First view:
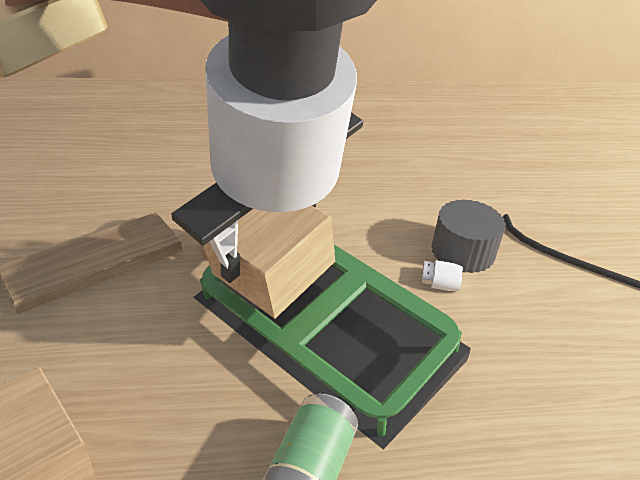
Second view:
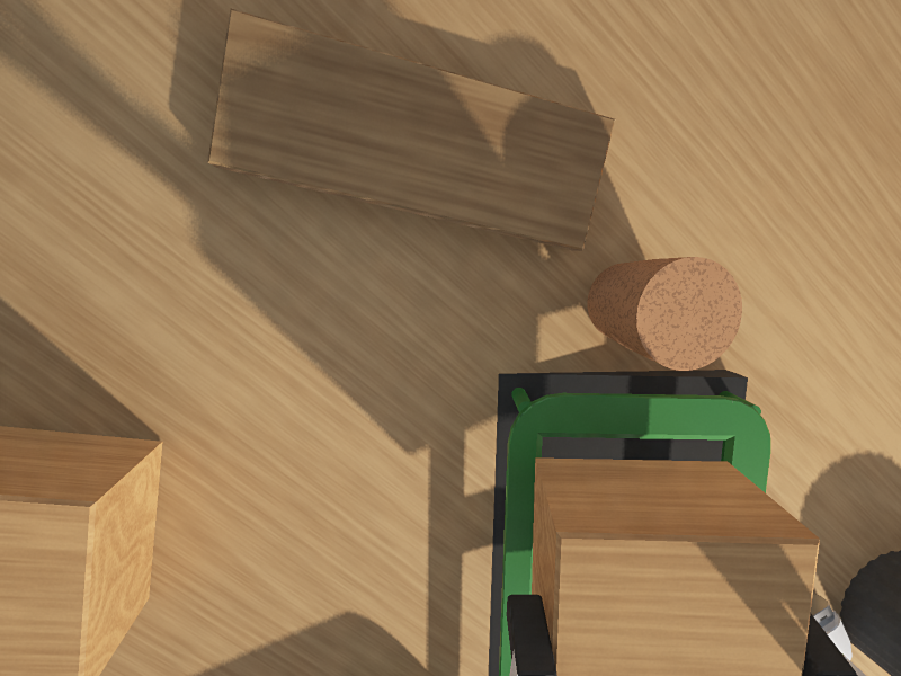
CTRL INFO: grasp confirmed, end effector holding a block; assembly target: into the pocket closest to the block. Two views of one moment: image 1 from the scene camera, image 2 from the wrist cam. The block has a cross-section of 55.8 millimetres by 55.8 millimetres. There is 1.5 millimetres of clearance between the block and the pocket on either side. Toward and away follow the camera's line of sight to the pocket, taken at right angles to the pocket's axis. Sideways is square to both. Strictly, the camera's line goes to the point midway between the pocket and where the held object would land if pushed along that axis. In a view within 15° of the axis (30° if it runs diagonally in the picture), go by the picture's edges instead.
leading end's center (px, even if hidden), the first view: (274, 268)
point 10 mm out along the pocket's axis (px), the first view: (279, 264)

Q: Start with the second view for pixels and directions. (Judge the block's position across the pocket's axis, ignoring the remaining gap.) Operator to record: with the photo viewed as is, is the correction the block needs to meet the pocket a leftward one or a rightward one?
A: Rightward

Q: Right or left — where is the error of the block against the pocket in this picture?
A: Left
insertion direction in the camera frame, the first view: [0.04, 0.70, 0.71]
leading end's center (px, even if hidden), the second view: (624, 545)
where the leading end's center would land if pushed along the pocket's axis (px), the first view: (275, 279)
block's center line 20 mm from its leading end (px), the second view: (645, 586)

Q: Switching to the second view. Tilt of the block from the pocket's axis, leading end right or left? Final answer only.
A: right

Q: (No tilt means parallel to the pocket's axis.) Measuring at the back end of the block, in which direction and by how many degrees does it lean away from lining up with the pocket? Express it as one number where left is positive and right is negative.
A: +2.6°
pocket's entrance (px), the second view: (628, 526)
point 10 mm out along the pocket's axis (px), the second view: (640, 543)
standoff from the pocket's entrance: 10.9 mm
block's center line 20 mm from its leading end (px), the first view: (269, 248)
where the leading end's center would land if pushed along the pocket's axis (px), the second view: (613, 526)
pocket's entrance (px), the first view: (281, 274)
